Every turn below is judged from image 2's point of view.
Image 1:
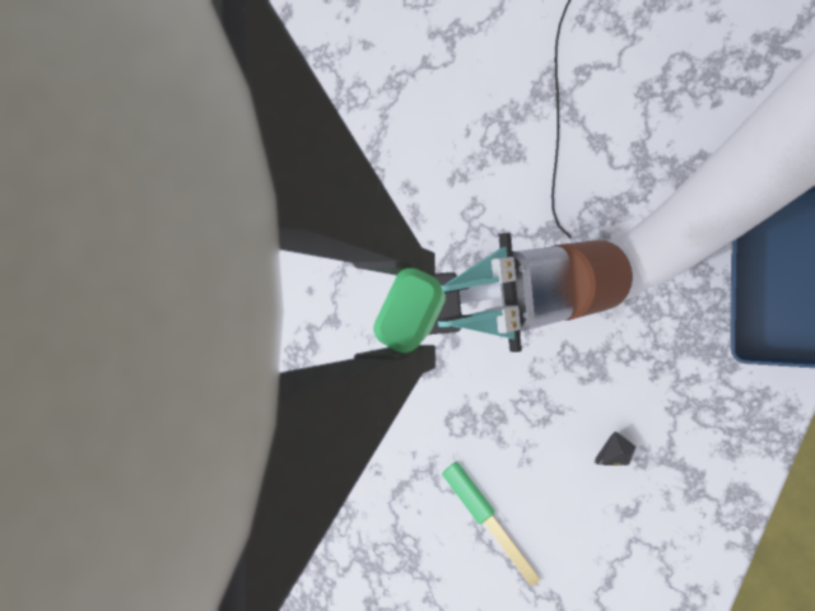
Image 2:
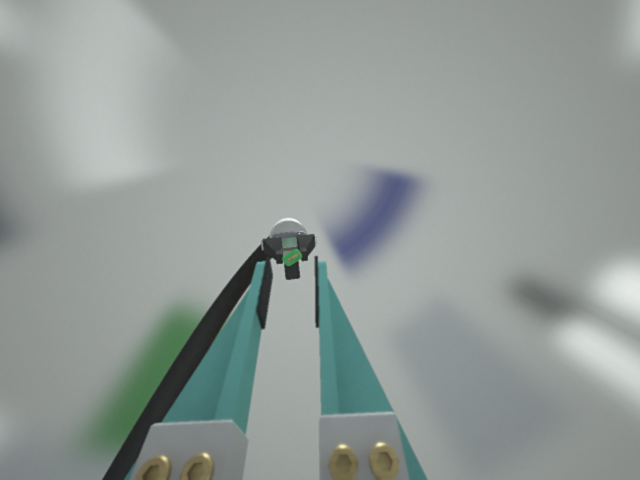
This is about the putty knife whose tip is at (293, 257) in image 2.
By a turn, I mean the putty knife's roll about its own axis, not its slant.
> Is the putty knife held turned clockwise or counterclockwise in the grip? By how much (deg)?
Counterclockwise, 26°
